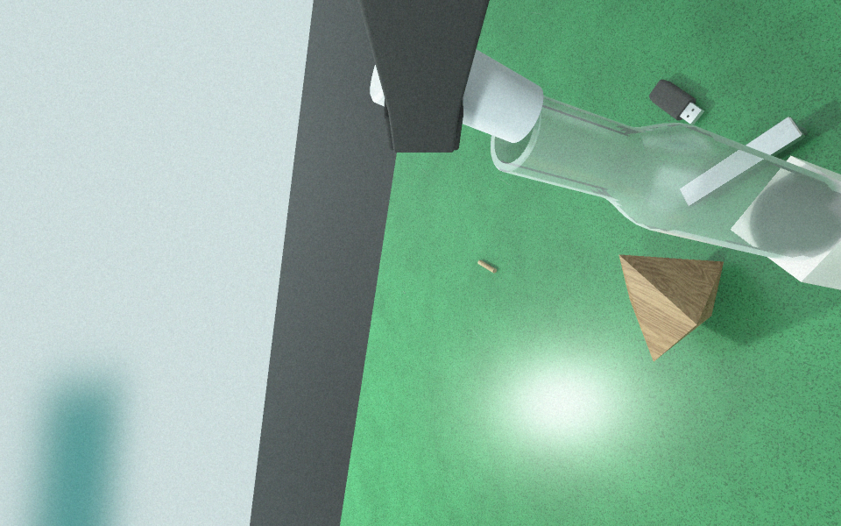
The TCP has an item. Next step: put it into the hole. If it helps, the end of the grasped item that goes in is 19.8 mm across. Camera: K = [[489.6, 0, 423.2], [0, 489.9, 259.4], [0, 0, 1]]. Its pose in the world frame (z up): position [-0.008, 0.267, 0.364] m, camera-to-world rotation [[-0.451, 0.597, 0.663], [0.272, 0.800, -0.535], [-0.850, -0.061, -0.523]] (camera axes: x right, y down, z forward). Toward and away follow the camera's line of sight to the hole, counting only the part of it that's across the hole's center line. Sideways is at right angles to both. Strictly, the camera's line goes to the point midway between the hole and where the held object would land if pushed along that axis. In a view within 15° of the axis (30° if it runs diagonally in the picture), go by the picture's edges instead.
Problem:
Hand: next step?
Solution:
Tilt the item's tail end 6 deg down in the image and 6 deg closer to the camera, pivoting on its tip. Shift the item 5.7 mm down in the image and 7.1 mm farther from the camera. Then push it straight in.
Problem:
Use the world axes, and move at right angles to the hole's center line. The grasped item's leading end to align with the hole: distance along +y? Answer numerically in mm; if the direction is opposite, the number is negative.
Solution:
-3.4
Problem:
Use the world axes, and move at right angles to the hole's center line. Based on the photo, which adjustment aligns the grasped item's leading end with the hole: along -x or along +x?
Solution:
+x
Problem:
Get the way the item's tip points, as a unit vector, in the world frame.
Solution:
[0.02, 0.25, -0.97]
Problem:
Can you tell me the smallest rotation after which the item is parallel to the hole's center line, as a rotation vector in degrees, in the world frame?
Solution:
[-8, 3, 1]
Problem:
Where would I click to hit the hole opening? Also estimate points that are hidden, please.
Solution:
(513, 131)
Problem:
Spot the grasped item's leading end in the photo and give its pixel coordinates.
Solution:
(523, 114)
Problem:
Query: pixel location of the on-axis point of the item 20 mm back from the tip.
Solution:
(467, 87)
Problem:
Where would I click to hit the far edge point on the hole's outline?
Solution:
(497, 125)
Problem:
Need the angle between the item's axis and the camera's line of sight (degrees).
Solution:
63 deg
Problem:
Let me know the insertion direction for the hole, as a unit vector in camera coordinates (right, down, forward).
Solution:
[0.89, 0.13, 0.44]
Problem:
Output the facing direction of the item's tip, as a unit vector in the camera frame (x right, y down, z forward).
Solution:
[0.88, 0.27, 0.39]
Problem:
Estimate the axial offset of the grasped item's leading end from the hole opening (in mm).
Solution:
3.0 mm
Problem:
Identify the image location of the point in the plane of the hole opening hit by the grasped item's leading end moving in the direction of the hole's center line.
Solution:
(531, 116)
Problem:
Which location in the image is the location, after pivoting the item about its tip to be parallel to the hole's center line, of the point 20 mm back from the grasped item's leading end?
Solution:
(467, 95)
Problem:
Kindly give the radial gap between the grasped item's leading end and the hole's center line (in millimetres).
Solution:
9.1 mm
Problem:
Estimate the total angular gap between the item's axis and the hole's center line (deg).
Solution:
9 deg
